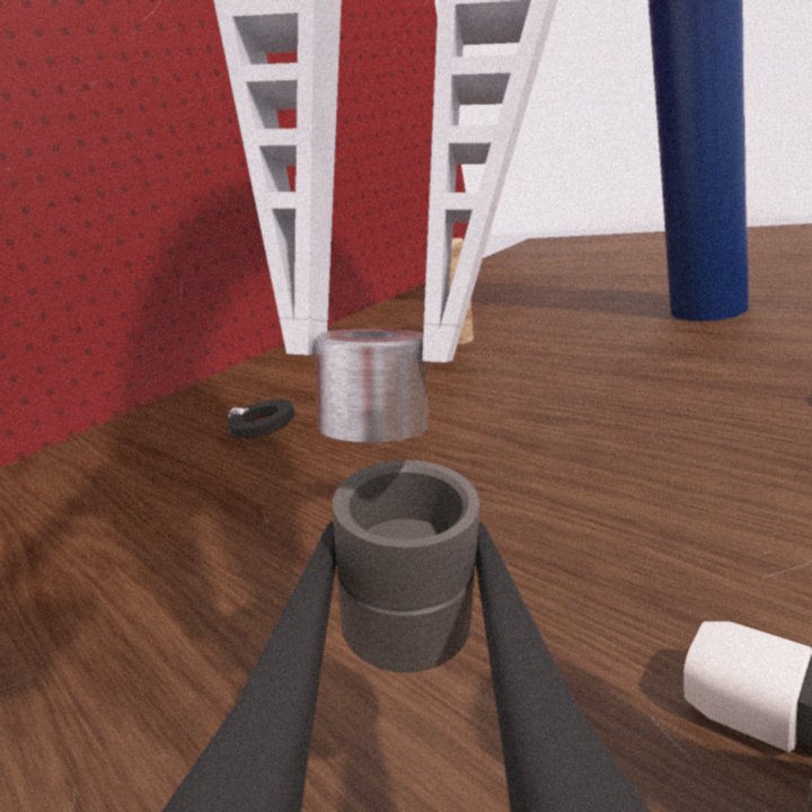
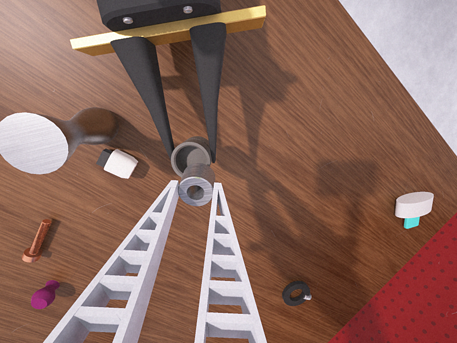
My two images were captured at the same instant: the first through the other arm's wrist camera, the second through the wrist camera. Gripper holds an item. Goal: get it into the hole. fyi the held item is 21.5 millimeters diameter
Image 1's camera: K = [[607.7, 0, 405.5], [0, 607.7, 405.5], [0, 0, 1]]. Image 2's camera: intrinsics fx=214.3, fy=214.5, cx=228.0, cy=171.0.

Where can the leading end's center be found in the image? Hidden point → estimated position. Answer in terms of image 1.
(372, 425)
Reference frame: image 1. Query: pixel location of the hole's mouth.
(405, 499)
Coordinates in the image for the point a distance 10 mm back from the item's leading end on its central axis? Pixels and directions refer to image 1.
(372, 375)
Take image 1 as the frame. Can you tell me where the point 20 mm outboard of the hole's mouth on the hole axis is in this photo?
(405, 405)
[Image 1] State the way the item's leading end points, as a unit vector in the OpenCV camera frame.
[-0.01, 0.97, 0.24]
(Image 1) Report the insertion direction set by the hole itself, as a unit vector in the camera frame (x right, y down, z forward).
[0.00, 0.89, 0.45]
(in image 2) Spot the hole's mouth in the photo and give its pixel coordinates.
(190, 161)
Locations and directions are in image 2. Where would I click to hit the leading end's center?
(199, 177)
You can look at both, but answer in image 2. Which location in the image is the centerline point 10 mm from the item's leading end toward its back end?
(197, 185)
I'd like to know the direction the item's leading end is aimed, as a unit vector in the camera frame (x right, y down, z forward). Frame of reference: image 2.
[0.00, -0.49, 0.87]
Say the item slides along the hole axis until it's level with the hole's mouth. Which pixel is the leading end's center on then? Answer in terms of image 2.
(201, 172)
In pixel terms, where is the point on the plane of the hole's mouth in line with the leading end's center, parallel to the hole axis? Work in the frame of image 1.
(374, 473)
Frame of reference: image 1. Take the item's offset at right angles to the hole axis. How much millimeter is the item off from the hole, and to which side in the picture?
6.2 mm to the left
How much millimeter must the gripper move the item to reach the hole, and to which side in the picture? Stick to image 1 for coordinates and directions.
6.2 mm to the right
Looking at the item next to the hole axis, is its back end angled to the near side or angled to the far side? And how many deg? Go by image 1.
13.0 degrees to the far side
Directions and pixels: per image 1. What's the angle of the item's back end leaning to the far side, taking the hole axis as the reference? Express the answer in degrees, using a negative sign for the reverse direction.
13.0
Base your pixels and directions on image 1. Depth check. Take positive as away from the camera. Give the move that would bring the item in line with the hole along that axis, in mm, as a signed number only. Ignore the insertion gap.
-9.2
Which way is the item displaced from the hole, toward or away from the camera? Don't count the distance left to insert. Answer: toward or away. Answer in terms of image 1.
away
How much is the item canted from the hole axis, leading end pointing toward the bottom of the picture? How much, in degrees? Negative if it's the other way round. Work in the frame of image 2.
-12.9
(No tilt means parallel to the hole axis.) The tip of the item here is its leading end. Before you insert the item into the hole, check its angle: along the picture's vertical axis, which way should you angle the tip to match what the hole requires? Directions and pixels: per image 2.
Down
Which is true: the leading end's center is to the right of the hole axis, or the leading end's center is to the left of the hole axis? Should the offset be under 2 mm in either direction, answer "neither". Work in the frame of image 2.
Right
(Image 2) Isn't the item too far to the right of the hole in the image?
Yes
